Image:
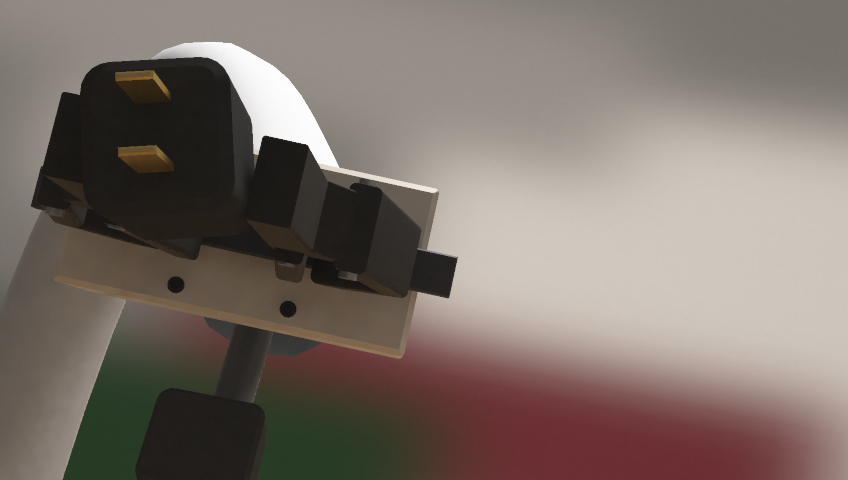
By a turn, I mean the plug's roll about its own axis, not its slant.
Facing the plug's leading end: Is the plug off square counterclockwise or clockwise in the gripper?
Counterclockwise
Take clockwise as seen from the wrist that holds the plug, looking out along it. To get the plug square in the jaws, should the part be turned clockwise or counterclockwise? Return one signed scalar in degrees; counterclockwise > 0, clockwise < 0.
+16
